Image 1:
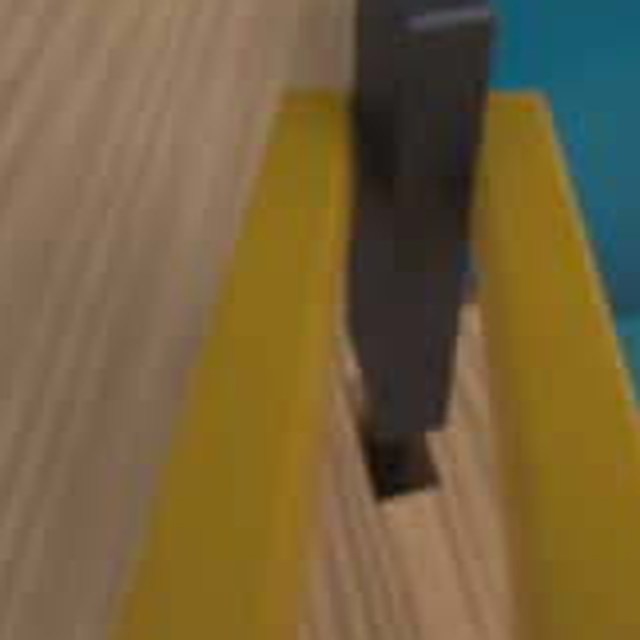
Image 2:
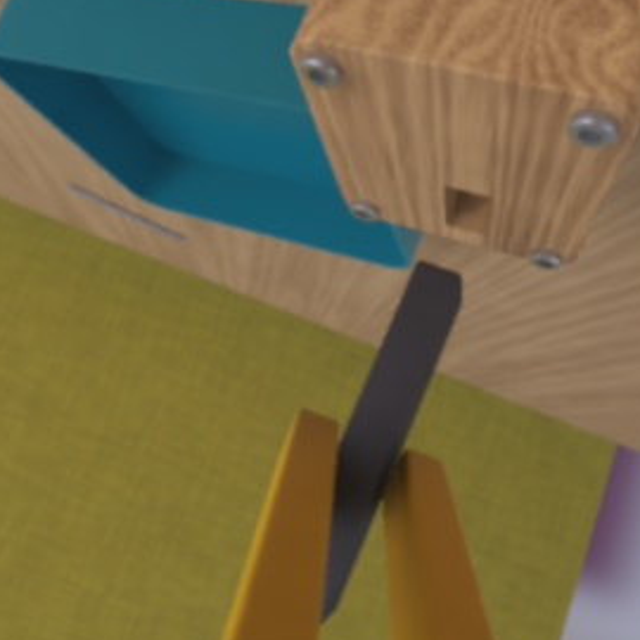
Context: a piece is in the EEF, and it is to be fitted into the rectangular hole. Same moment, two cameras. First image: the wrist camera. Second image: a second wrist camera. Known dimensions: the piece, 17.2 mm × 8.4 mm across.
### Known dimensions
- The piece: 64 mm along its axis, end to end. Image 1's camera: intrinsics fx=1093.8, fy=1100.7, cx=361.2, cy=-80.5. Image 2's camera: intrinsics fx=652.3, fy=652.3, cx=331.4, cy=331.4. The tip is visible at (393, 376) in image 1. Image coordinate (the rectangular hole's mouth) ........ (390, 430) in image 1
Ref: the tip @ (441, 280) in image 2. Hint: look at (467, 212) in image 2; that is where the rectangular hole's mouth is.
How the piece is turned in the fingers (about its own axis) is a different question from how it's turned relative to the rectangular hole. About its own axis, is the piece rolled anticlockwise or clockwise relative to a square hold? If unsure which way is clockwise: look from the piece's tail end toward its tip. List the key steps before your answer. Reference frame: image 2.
Across its tip, its midline runs from (424, 274) to (459, 286)
Square in the fingers, that would run from (425, 273) to (458, 288)
So it's rolled about 17° anticlockwise
=> anticlockwise
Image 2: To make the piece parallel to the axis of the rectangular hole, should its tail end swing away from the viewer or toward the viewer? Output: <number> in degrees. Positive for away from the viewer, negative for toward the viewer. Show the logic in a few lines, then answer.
If it were straight, the piece would be seen about 72° from end-on
It's seen about 74° from end-on
Its tail end leans 74 - 72 = 2° away from the viewer, so its tip points toward the viewer
=> -2
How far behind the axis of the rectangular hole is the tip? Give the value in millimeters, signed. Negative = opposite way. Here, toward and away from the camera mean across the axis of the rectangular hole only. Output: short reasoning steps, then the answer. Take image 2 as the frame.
Image 2: tip at (441, 280), rectangular hole at (467, 212)
Image 1: tip at (393, 376), rectangular hole at (390, 430)
Let g be the gap along the axis, d the offset away from image 2's camera, and s the offset to the right in image 2
s ≈ -0.2 mm
In image 2 it looks 13.2 mm out along the axis: 0.91 g + 0.4 d = 13.2
In image 1 it looks 6.1 mm out along the axis: 0.49 g + 0.86 d - 0.12 s = 6.1
Solving: g = 15.2 mm, d = -1.6 mm
=> -1.6
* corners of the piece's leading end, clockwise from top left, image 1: (351, 329), (401, 319), (438, 427), (383, 440)
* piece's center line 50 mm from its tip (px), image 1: (415, 74)
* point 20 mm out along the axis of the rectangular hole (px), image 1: (389, 342)
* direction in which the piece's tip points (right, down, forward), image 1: [-0.03, 0.83, 0.55]
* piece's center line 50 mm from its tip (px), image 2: (335, 534)
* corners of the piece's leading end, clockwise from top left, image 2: (422, 260), (459, 273), (459, 298), (426, 287)
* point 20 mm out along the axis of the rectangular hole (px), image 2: (434, 306)
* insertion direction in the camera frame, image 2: [0.35, -0.92, 0.18]
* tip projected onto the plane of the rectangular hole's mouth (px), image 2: (467, 209)
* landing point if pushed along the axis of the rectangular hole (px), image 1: (393, 441)
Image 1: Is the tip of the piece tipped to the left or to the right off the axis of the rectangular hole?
left
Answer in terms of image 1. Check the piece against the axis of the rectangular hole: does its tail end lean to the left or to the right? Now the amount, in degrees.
right, 3°
